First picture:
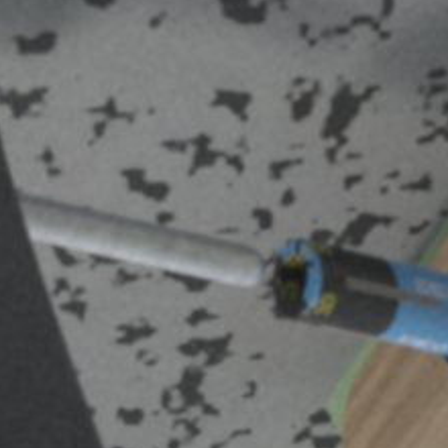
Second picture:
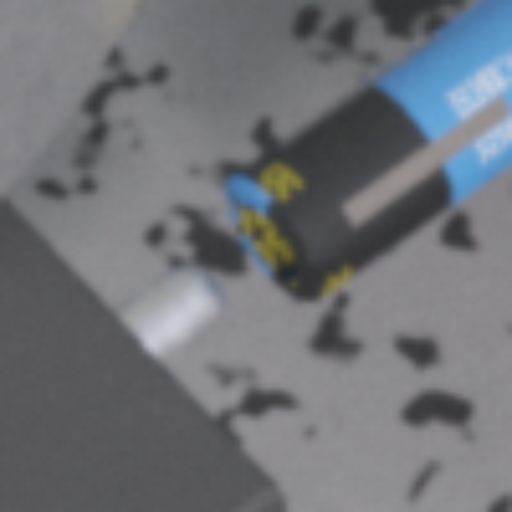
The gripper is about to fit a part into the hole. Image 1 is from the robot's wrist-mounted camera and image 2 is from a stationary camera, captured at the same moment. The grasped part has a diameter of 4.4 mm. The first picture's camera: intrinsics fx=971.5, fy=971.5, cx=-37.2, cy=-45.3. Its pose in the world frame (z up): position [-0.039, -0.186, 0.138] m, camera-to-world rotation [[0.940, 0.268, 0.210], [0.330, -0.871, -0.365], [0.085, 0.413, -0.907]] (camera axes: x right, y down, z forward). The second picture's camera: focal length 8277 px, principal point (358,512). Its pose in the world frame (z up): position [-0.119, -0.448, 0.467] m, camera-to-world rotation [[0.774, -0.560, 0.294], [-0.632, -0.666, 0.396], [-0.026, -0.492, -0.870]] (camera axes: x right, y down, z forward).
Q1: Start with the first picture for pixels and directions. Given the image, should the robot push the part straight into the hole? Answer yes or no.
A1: Yes. It's lined up and straight, so guide it straight in.
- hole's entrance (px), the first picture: (293,278)
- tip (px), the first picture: (261,269)
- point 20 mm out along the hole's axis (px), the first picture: (129,240)
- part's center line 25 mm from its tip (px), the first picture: (50,221)
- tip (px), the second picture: (215,283)
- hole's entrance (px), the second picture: (268,243)
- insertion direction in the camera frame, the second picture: [0.77, -0.56, 0.29]
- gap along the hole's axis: 4.0 mm
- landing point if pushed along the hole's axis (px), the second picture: (268,245)
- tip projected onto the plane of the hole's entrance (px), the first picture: (292,276)
